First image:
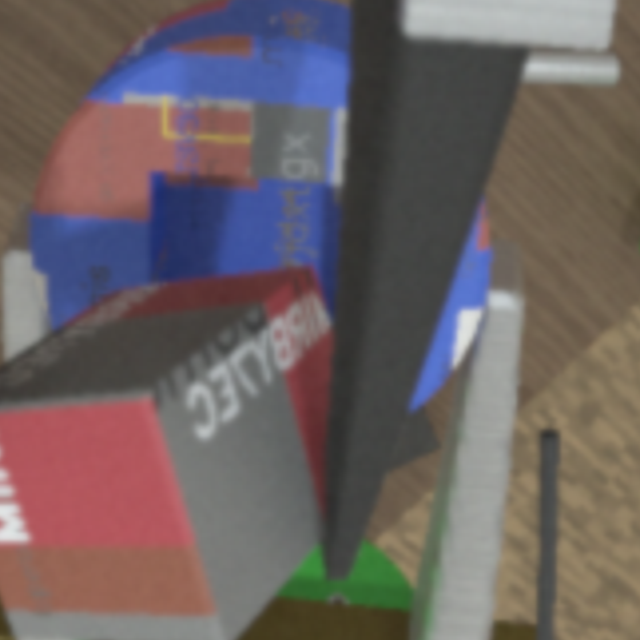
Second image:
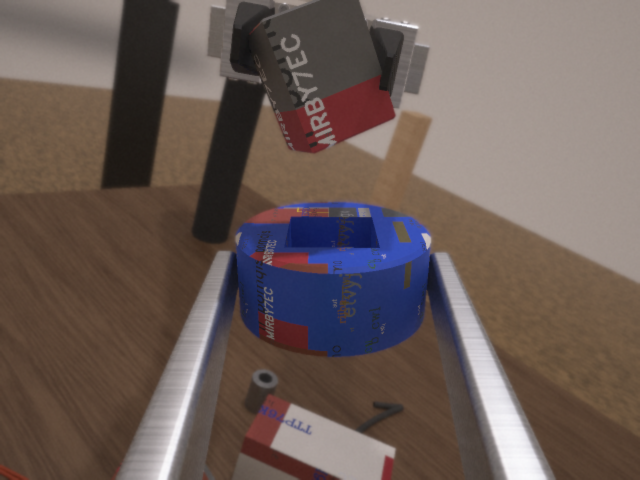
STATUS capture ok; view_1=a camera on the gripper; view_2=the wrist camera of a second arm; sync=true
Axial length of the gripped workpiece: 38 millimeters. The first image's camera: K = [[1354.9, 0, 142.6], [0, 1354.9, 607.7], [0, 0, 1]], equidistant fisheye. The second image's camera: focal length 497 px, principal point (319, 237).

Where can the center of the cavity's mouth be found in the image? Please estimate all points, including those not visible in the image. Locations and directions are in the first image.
(252, 275)
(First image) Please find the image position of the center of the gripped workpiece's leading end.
(243, 382)
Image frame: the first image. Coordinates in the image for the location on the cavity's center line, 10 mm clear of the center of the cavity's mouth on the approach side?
(244, 305)
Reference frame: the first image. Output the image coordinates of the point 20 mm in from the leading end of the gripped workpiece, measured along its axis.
(160, 453)
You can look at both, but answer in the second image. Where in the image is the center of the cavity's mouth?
(331, 230)
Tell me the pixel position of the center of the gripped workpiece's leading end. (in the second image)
(339, 135)
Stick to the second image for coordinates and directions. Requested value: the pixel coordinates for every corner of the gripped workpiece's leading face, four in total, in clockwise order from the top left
(291, 150), (360, 120), (393, 119), (314, 153)
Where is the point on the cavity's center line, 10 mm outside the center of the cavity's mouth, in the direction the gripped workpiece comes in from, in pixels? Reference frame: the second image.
(331, 202)
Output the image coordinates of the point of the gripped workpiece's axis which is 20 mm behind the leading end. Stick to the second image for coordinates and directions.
(316, 73)
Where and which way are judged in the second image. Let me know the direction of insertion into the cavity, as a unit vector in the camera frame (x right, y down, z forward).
[0.00, 0.93, 0.36]
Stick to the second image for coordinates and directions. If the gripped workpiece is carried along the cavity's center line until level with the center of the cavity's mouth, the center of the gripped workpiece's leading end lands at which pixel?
(338, 230)
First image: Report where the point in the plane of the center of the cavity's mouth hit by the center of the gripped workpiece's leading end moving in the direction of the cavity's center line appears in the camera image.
(267, 275)
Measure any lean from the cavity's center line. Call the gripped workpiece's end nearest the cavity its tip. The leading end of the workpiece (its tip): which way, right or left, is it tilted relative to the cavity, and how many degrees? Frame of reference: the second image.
Right, 20.9°
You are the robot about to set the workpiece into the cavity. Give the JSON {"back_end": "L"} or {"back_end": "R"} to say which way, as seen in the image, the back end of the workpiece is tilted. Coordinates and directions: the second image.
{"back_end": "L"}
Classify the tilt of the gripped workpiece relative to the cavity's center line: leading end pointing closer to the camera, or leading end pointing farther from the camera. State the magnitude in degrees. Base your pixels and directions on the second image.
1.3° closer
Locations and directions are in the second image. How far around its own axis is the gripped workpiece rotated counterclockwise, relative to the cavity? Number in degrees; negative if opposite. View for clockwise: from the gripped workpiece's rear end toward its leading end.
20.0
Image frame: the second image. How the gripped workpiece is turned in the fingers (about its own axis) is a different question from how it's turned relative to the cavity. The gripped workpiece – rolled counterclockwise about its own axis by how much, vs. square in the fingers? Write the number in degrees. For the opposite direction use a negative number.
19.3
